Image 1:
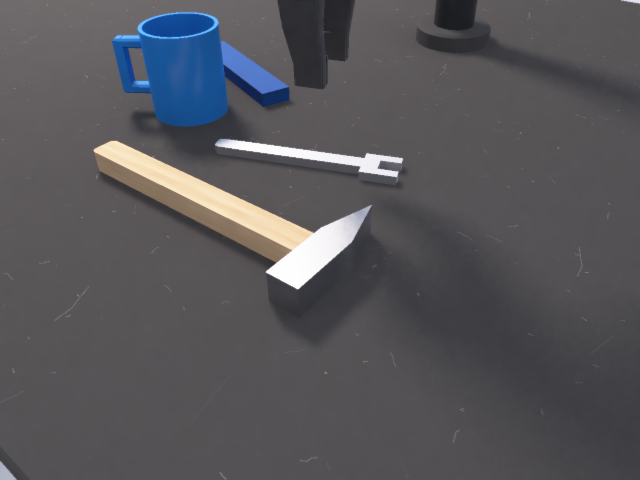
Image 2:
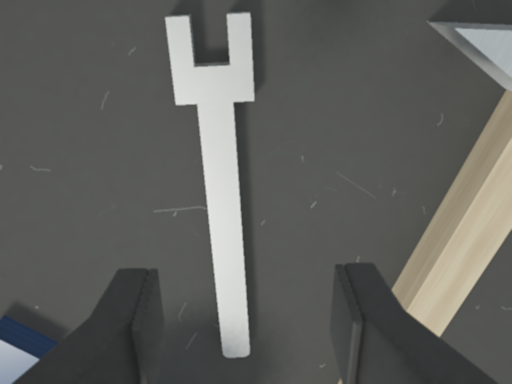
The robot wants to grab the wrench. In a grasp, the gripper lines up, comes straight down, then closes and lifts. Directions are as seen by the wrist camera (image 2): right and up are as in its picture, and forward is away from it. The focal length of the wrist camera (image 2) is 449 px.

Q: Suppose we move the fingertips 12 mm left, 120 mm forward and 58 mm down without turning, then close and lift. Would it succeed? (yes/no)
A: yes

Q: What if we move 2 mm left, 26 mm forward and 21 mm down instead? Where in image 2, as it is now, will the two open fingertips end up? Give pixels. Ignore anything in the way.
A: (172, 348) and (310, 344)

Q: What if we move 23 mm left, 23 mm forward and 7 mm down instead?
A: (102, 306) and (244, 302)

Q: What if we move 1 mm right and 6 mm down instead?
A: (166, 328) and (335, 323)
